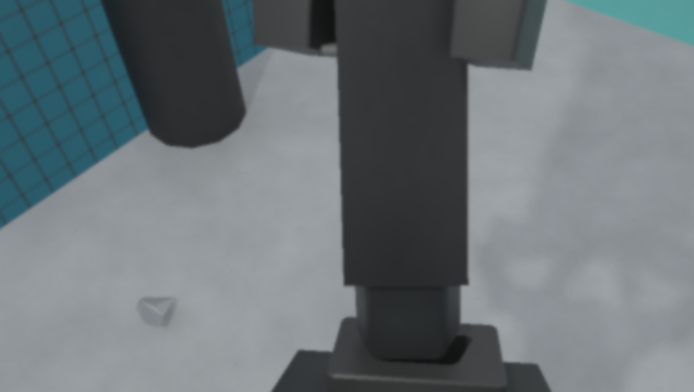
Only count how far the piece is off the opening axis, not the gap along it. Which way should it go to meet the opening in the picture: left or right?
Right
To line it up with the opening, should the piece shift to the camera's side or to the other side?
the other side
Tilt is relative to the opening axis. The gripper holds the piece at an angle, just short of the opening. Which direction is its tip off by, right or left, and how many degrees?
Right, 3 degrees
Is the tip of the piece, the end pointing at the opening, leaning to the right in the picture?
Yes
